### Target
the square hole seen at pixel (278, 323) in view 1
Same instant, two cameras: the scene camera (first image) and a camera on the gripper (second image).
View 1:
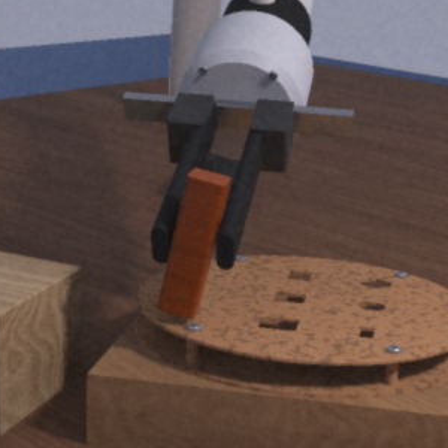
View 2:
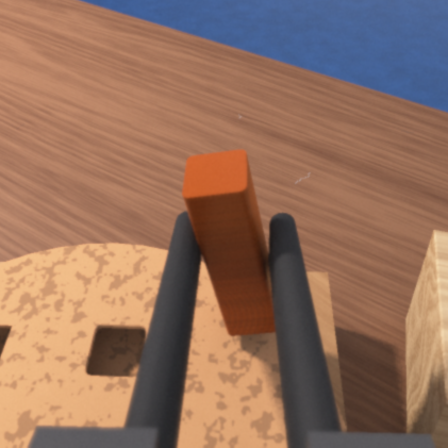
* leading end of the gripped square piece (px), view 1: (178, 308)
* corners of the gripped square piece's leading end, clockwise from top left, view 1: (164, 296), (200, 307), (192, 320), (155, 309)
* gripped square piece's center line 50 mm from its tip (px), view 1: (205, 197)
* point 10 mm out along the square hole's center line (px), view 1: (280, 300)
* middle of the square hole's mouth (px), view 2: (117, 349)
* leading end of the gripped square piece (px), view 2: (252, 311)
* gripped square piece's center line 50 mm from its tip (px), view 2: (221, 197)
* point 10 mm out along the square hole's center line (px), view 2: (112, 332)
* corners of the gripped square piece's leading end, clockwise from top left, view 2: (228, 292), (276, 287), (279, 332), (227, 336)
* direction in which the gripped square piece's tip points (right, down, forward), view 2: [0.19, 0.79, 0.58]
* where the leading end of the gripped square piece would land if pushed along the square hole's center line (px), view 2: (252, 321)
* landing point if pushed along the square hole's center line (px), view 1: (177, 320)
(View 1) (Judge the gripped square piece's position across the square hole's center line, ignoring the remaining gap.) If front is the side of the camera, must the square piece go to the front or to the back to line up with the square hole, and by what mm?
To the back, 4.2 mm.
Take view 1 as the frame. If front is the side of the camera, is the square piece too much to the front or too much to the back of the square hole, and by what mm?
Too much to the front, 4.2 mm.
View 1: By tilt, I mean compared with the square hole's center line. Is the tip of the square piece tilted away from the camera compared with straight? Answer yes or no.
yes
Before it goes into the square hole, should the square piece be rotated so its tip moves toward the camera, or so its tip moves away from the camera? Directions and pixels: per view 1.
It should be rotated so its tip moves toward the camera.
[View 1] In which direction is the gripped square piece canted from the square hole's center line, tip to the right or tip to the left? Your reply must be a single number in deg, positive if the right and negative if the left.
-10.4
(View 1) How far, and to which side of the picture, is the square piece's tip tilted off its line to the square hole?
10.4° to the left
